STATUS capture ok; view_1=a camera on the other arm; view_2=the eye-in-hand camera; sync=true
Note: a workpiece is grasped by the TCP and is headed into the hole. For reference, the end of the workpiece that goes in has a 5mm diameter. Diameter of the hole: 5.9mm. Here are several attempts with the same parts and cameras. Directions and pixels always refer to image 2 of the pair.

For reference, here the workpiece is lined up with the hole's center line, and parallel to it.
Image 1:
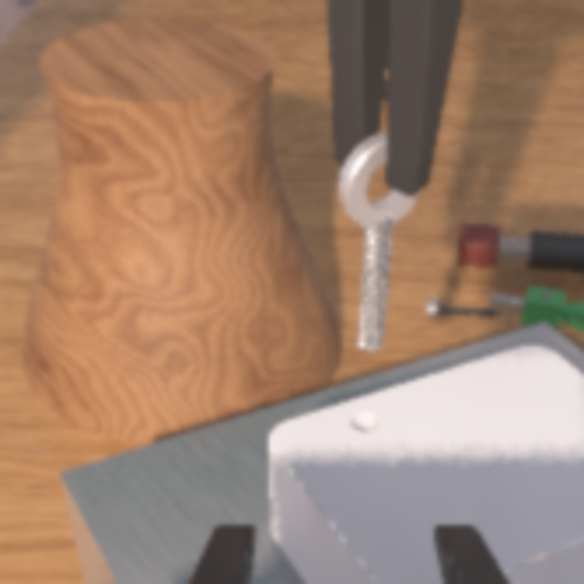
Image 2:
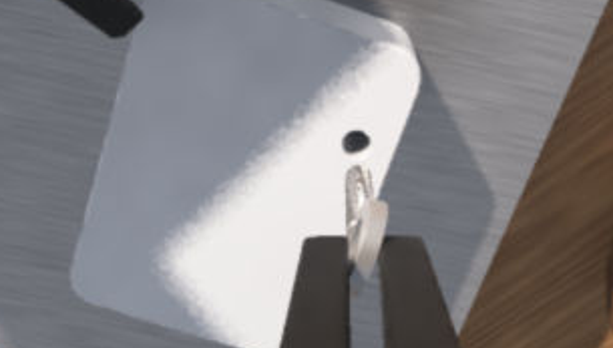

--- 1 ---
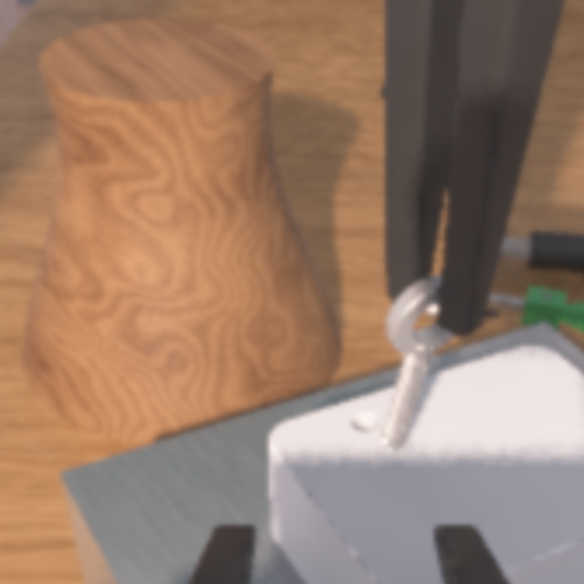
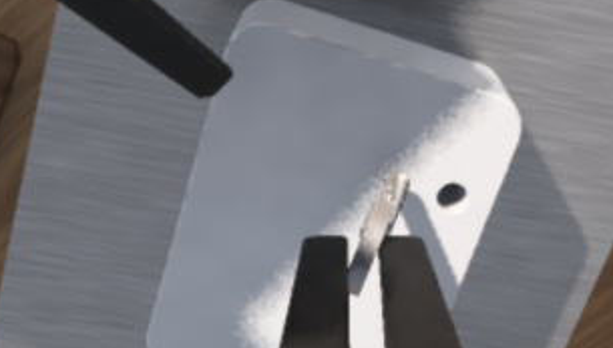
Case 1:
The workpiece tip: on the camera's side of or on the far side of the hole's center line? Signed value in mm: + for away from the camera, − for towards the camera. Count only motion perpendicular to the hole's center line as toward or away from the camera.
-6.7

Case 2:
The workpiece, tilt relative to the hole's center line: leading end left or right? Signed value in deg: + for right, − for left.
10

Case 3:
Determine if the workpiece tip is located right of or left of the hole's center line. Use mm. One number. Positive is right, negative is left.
-9.7

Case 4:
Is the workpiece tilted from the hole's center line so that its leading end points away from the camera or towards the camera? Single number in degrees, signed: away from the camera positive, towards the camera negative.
4

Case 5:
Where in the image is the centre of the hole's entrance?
(452, 198)
